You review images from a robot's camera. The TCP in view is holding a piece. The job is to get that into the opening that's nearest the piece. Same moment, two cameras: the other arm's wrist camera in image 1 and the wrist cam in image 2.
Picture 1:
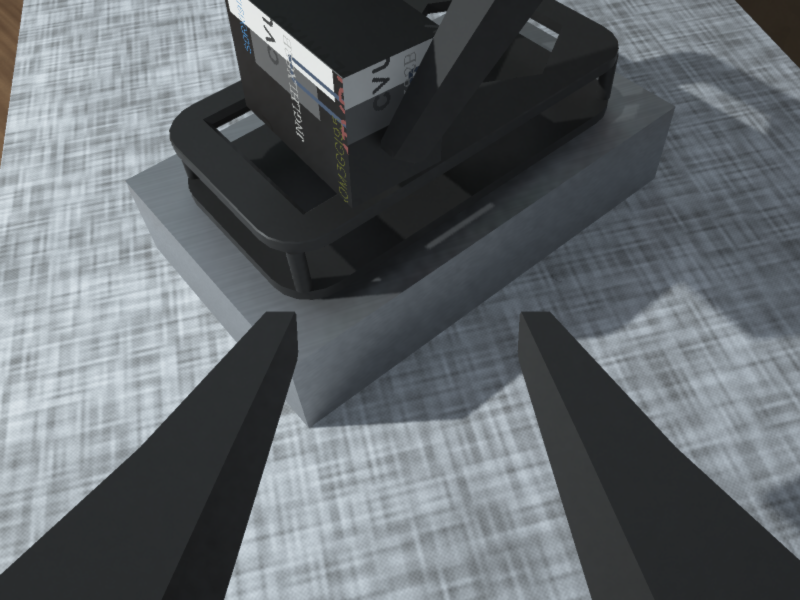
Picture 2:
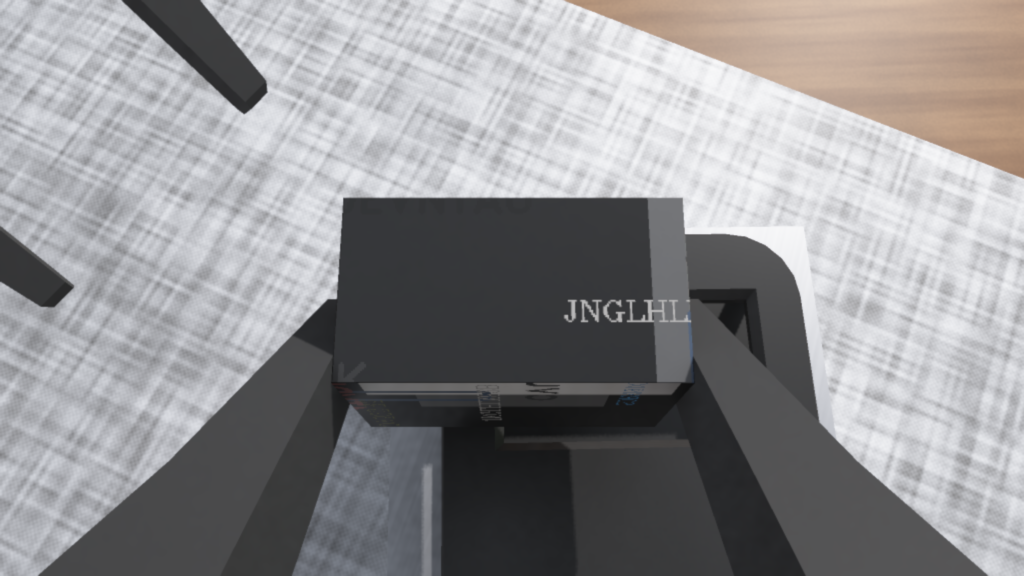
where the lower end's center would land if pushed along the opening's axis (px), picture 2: (510, 374)
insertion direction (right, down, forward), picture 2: [-0.03, 0.36, 0.93]
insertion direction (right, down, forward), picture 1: [0.05, 0.61, 0.79]
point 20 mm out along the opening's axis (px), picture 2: (647, 335)
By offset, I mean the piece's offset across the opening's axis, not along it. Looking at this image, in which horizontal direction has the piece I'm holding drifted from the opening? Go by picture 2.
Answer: To the left.
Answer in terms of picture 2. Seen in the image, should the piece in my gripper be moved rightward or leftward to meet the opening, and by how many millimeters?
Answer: Rightward, 22 mm
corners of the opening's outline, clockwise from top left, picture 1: (210, 119), (288, 79), (387, 159), (305, 208)
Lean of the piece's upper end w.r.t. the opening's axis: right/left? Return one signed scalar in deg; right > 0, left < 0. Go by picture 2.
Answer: -1
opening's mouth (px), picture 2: (630, 366)
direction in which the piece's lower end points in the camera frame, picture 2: [0.00, 0.32, 0.95]
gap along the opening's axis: 0.016 m
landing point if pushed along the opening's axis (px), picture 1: (347, 178)
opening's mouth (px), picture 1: (296, 138)
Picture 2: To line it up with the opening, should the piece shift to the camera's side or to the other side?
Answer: the other side
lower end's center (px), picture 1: (340, 132)
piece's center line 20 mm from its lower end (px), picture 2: (513, 320)
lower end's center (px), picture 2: (513, 350)
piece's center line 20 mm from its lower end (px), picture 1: (334, 67)
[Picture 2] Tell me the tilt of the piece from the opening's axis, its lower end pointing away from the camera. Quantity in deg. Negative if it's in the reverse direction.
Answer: 3
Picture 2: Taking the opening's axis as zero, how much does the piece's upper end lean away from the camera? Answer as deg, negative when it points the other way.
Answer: -3
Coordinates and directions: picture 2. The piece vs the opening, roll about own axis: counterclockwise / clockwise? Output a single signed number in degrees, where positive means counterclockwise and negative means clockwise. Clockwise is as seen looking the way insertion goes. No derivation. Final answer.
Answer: -1
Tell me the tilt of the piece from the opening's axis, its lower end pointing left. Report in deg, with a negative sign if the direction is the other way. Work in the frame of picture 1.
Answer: 3
